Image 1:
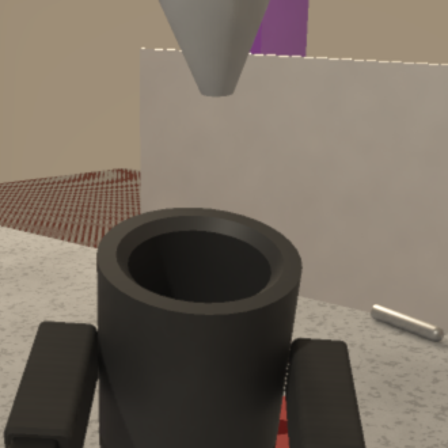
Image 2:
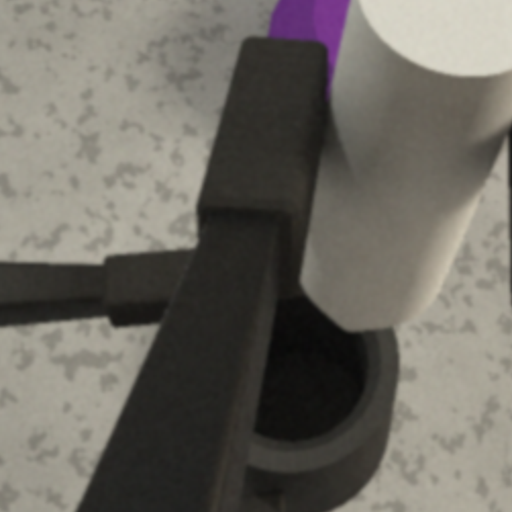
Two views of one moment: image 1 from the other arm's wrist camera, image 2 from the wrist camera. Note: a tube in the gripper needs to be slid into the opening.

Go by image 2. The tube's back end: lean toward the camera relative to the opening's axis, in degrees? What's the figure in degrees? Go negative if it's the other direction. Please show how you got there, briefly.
Leading end at (352, 314)
50 mm back along its center line: (440, 47)
If it were straight, that would be at (362, 106)
The difference has a component of 61.6 px away from the camera
At about 11.52 px/mm, that's 61.6 / 11.52 = 5.3 mm
Its back end leans asin(5.3 / 50) = 6° that way, so its leading end points toward the camera
Answer: -6

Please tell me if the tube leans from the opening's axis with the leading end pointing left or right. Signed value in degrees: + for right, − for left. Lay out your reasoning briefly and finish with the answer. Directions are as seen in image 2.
Leading end at (352, 314)
50 mm back along its center line: (440, 47)
If it were straight, that would be at (362, 106)
The difference has a component of 81.5 px right
At about 13.0 px/mm, that's 81.5 / 13.0 = 6.3 mm
Its back end leans asin(6.3 / 50) = 7° that way, so its leading end points left
Answer: -7
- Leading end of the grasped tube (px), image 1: (217, 92)
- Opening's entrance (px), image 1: (200, 256)
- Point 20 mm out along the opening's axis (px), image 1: (211, 98)
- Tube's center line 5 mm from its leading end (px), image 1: (215, 48)
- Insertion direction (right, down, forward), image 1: [-0.10, 0.80, 0.59]
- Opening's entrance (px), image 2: (294, 363)
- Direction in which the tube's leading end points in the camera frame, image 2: [-0.24, 0.58, 0.77]
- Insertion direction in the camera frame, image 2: [-0.13, 0.50, 0.86]
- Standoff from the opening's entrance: 18.2 mm
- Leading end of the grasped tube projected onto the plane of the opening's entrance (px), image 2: (350, 362)
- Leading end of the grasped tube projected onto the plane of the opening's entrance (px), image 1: (207, 230)
